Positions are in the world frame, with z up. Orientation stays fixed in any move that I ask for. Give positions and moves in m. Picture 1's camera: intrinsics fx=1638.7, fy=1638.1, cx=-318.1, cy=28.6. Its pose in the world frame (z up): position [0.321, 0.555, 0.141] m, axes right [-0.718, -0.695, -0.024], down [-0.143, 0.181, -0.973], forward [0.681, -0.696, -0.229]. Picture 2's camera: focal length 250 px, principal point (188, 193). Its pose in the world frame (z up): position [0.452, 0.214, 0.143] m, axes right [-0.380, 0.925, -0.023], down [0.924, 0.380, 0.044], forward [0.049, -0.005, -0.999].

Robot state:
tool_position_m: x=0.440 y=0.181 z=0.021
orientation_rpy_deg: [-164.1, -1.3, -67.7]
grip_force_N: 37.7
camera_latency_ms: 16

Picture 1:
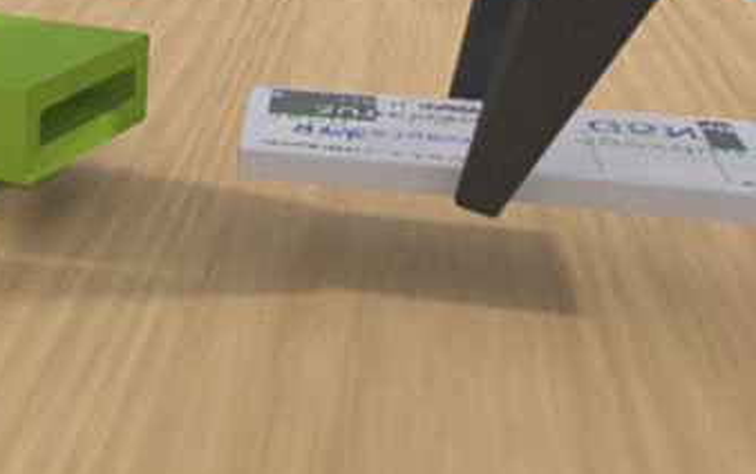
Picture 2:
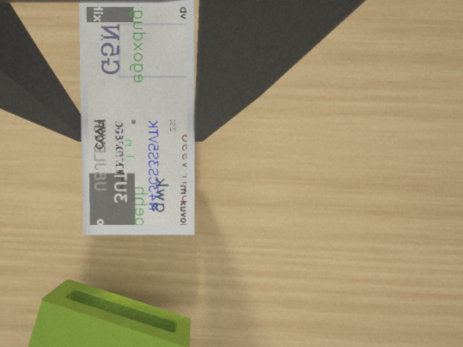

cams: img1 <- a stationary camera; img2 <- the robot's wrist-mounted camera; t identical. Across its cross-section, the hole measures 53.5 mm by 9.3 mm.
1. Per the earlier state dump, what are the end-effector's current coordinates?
x=0.440 y=0.181 z=0.021

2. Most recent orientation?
[-164.1, -1.3, -67.7]

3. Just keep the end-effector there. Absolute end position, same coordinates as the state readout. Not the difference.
x=0.440 y=0.181 z=0.021
